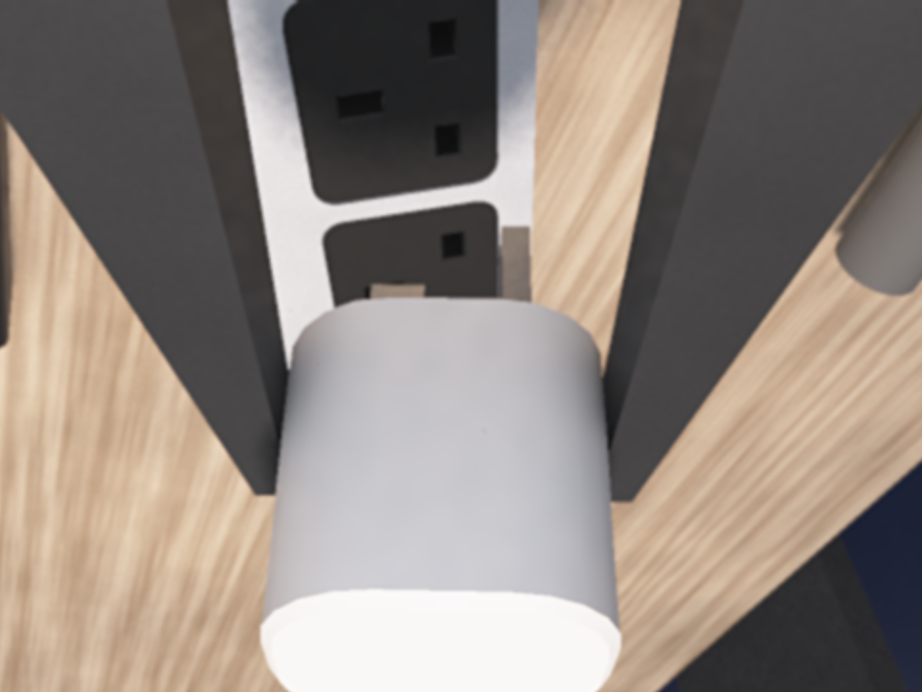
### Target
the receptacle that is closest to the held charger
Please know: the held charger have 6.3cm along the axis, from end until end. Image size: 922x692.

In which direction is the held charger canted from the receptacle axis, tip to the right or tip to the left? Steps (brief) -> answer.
Tip at [447, 292]
50 mm back along its center line: [441, 581]
If it were straight, that would be at [510, 565]
The difference has a component of 71.8 px to the left
At about 7.69 px/mm, that's 71.8 / 7.69 = 9.3 mm
Its rear end leans asin(9.3 / 50) = 11° that way, so its tip points to the right
So: Right
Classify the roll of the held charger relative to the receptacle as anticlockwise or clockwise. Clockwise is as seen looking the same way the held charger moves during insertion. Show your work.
Across its tip, its midline runs from [372, 291] to [521, 293]
Matched to the receptacle, that would run from [372, 294] to [522, 291]
So it's rolled about 3° clockwise
So: Clockwise
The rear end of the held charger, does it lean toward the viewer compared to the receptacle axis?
No
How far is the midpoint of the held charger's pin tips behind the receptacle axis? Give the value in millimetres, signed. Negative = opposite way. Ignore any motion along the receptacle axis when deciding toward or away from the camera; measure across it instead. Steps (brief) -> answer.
Tip at [447, 292], receptacle at [398, 99]
Gap along the axis ≈ 67.8 mm
Pushed straight in, it lands at [387, 38]
Its miss has a component of 62.1 px toward the viewer
Scale that way ≈ 4.79 px/mm
Offset = 62.1 / 4.79 = 13.0 mm
So: -13.0
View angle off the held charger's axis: 47°
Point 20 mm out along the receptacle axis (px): [413, 164]
